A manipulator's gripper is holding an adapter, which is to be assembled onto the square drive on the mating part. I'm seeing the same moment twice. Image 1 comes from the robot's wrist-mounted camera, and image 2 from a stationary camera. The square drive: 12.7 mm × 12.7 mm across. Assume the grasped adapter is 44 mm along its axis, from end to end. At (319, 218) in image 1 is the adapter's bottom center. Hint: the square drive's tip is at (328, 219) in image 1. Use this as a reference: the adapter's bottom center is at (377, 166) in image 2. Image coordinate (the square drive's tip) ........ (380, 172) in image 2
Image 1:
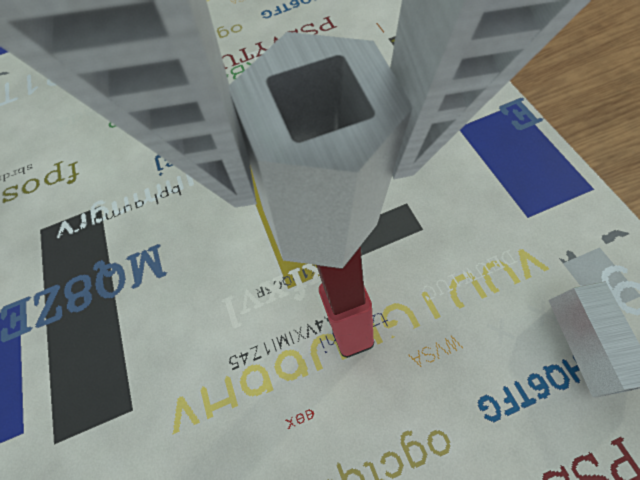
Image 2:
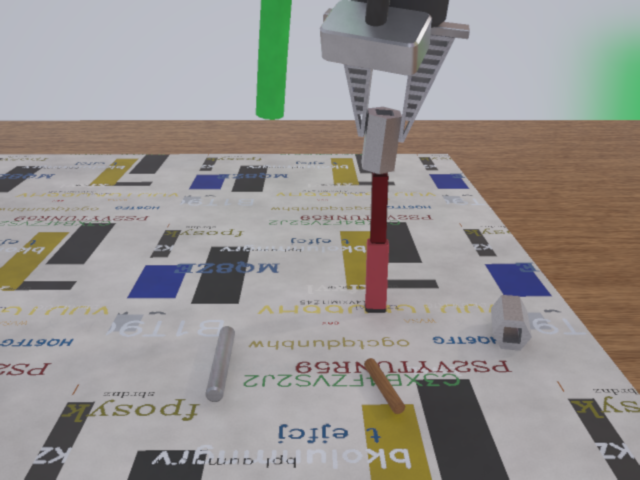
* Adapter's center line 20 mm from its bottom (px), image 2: (380, 142)
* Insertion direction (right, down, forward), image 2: [0.00, 0.93, 0.36]
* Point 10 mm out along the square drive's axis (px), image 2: (380, 159)
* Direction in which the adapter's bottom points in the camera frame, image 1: [0.00, 0.37, 0.93]
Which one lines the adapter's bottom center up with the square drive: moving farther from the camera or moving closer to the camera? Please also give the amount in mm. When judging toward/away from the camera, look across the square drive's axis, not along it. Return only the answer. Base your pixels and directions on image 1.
2.0 mm farther
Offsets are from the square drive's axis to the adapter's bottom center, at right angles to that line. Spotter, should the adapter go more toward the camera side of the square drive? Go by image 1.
No
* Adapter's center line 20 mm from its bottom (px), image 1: (319, 176)
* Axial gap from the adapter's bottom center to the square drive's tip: 4.9 mm
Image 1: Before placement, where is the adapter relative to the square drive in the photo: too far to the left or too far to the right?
It's too far to the left.
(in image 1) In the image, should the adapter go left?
No
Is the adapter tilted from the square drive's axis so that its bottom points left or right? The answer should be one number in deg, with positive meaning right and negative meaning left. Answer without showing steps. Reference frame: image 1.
-6
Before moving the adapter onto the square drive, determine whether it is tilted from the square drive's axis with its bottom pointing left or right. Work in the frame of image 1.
Left
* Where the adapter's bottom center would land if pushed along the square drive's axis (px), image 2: (377, 172)
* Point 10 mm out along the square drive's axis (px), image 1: (323, 198)
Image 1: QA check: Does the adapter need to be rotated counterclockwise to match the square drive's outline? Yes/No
No
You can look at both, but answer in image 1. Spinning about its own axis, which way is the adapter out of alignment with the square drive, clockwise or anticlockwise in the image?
It's out anticlockwise.
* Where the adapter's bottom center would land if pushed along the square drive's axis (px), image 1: (322, 227)
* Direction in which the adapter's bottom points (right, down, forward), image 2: [-0.08, 0.87, 0.49]
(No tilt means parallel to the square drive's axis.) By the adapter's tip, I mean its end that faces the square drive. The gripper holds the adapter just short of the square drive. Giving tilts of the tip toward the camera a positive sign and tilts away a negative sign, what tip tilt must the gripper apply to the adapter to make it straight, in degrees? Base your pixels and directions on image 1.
+7°
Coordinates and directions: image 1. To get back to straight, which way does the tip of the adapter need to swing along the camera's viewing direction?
Toward the camera
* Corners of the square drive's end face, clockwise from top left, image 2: (373, 170), (386, 170), (387, 174), (373, 174)
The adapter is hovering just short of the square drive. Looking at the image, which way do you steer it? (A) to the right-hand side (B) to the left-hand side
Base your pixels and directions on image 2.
A
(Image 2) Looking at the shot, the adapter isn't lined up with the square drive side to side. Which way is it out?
Left
